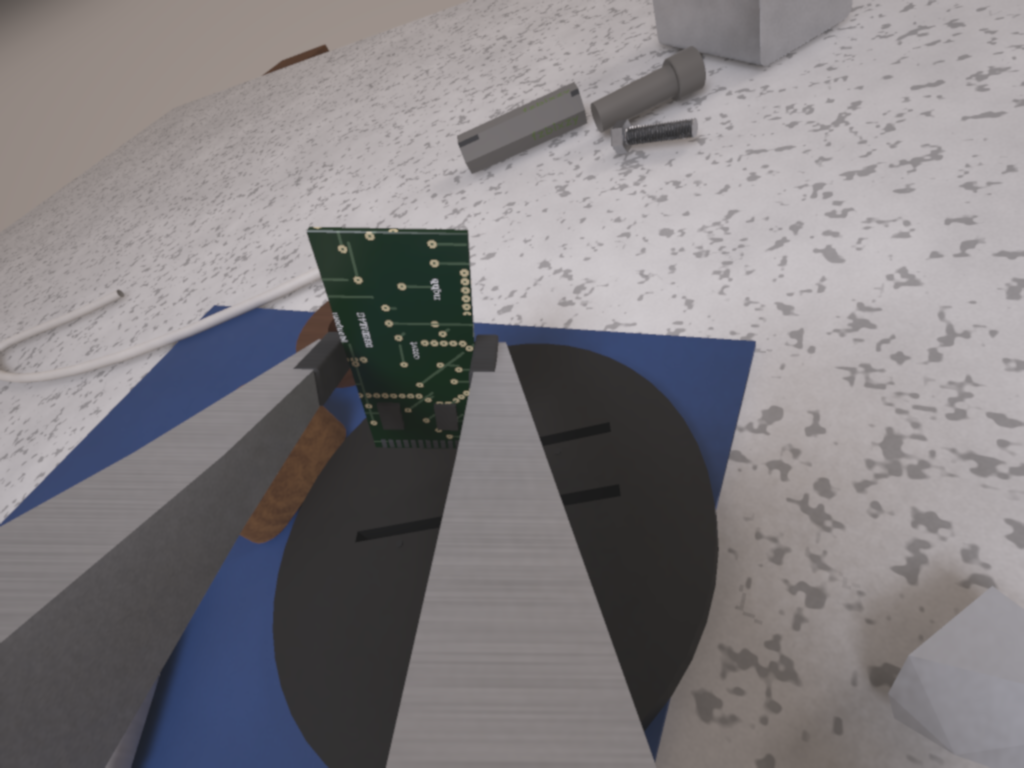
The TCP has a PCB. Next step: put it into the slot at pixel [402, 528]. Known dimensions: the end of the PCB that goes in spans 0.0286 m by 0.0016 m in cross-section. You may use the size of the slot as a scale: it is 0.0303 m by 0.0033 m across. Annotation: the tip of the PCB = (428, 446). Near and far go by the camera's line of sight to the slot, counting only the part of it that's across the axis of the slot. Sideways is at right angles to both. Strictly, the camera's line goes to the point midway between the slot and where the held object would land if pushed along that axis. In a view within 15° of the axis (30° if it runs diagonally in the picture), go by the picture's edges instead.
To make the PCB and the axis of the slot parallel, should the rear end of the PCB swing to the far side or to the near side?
far side

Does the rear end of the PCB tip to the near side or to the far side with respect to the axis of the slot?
near side

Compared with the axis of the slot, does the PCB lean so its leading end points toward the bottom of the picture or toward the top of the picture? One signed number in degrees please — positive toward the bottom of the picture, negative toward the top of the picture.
+16

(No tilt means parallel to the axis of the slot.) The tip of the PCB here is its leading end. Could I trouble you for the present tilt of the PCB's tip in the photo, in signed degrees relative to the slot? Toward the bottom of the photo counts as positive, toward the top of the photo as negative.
+16°

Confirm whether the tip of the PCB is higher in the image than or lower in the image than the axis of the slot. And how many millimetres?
20.8 mm higher
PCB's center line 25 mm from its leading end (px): (417, 386)
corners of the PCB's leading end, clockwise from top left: (377, 443), (480, 444), (480, 449), (376, 448)
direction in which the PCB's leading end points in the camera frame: [-0.02, 0.67, 0.74]
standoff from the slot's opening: 12.7 mm
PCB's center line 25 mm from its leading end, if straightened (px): (379, 391)
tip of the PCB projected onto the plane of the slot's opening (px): (449, 469)
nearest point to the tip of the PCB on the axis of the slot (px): (377, 508)
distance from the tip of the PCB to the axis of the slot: 21.0 mm
